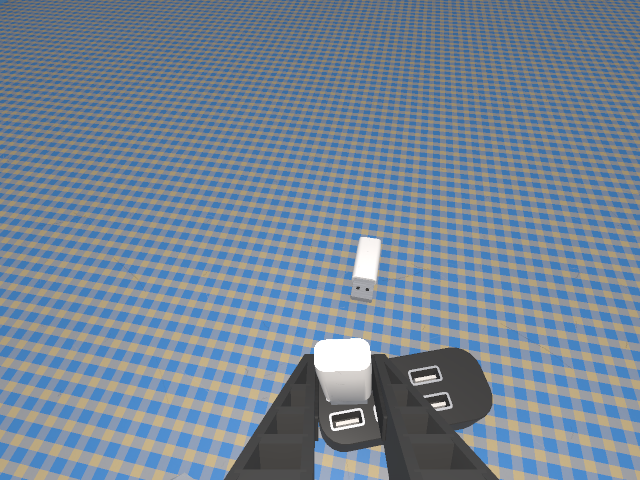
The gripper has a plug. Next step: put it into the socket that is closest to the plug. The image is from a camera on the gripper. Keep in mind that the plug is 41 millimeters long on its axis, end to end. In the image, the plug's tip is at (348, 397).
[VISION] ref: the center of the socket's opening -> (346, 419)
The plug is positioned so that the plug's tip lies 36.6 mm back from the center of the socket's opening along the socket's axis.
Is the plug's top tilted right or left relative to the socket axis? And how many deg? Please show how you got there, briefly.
Bottom at (348, 397)
30 mm back along its center line: (344, 369)
If it were straight, that would be at (353, 367)
The difference has a component of 9.6 px left
At about 3.76 px/mm, that's 9.6 / 3.76 = 2.6 mm
Its top leans asin(2.6 / 30) = 5° that way, so its bottom points right
So: Left, 5°
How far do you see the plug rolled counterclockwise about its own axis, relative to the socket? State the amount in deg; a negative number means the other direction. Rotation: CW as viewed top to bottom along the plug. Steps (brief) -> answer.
Across its bottom, its midline runs from (330, 397) to (367, 396)
Matched to the socket, that would run from (331, 401) to (366, 393)
So it's rolled about 10° clockwise
So: -10
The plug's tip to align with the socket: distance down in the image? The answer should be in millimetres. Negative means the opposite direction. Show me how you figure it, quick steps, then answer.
Bottom at (348, 397), socket at (346, 419)
Gap along the axis ≈ 36.6 mm
Pushed straight in, it lands at (345, 420)
Its miss has a component of 1.4 px down in the image
Scale that way ≈ 2.66 px/mm
Offset = 1.4 / 2.66 = 0.5 mm
So: -0.5
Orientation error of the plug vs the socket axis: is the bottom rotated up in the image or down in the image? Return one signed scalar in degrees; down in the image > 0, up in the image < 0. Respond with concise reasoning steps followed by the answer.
Bottom at (348, 397)
30 mm back along its center line: (344, 369)
If it were straight, that would be at (353, 367)
The difference has a component of 1.4 px down in the image
At about 3.8 px/mm, that's 1.4 / 3.8 = 0.4 mm
Its top leans asin(0.4 / 30) = 1° that way, so its bottom points up in the image
So: -1
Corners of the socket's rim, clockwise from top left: (331, 415), (360, 410), (363, 422), (333, 428)
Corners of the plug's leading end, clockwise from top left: (330, 390), (366, 389), (367, 404), (331, 405)
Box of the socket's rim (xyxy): [331, 410, 363, 428]
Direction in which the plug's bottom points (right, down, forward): [0.11, 0.60, 0.79]
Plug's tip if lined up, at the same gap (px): (351, 395)
